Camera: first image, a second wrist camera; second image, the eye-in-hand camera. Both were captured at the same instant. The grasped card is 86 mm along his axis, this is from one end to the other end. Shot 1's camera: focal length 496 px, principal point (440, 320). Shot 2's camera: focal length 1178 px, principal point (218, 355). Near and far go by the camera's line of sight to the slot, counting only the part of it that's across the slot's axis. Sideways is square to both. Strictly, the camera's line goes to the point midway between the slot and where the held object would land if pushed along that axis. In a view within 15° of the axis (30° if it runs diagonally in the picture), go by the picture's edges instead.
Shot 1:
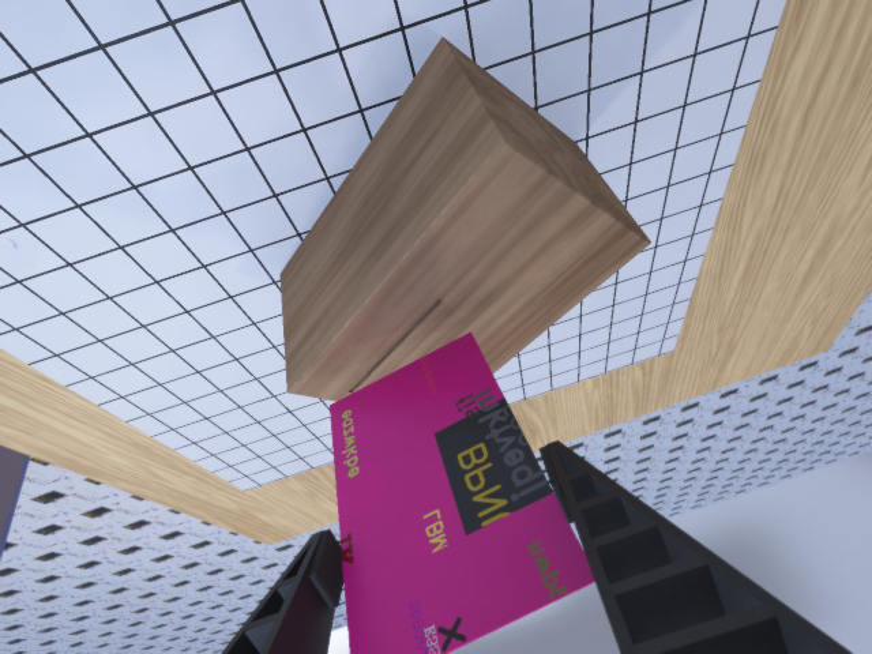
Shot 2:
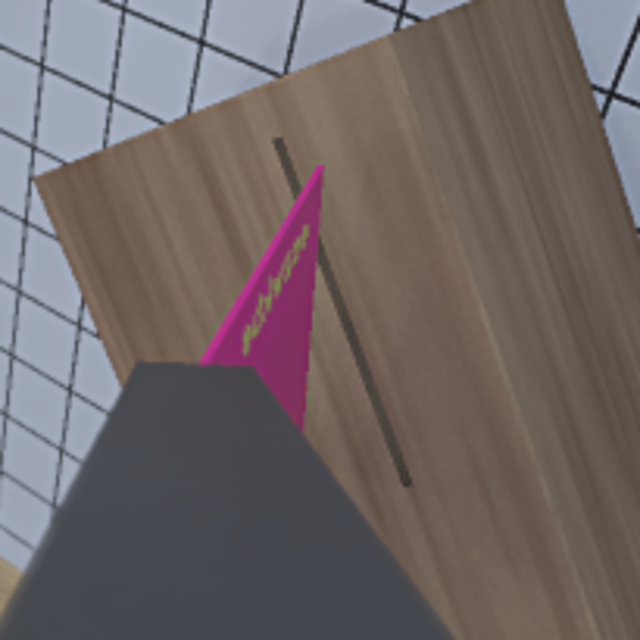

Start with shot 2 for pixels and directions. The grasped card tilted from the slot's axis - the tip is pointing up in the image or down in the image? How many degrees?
16° up
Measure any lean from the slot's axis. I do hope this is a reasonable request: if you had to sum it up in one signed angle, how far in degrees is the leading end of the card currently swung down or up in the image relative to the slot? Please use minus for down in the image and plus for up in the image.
+16°
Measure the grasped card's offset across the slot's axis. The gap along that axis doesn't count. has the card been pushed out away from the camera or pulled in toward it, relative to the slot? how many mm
pushed out away from the camera, 1.6 mm
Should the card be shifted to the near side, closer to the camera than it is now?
Yes
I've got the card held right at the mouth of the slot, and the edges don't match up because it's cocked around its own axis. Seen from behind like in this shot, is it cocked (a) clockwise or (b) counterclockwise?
a
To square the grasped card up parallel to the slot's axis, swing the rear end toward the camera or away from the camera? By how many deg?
5° away
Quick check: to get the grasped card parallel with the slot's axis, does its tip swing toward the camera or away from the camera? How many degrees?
5° toward
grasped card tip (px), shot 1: (400, 369)
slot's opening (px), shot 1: (392, 349)
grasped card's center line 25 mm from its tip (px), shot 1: (414, 421)
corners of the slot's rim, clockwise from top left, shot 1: (437, 299), (442, 301), (353, 392), (348, 391)
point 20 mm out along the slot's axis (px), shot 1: (403, 399)
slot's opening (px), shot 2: (344, 317)
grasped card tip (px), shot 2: (308, 338)
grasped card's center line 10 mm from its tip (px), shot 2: (288, 378)
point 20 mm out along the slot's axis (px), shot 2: (272, 372)
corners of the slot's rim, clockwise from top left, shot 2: (272, 143), (283, 139), (412, 482), (401, 484)
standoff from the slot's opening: 0.0076 m
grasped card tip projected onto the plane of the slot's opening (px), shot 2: (334, 318)
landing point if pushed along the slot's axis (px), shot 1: (395, 351)
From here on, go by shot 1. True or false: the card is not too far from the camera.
False
